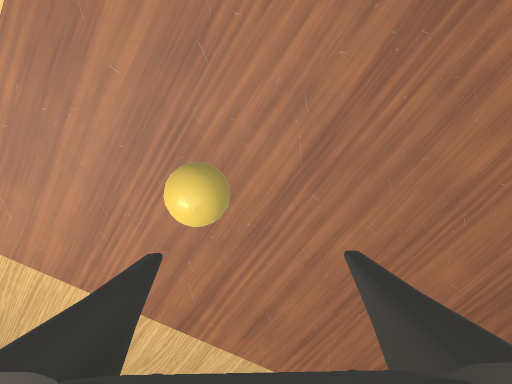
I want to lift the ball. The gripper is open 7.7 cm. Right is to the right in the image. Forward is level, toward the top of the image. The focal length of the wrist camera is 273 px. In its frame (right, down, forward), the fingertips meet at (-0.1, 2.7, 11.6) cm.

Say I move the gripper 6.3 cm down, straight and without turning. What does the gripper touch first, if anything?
The ball
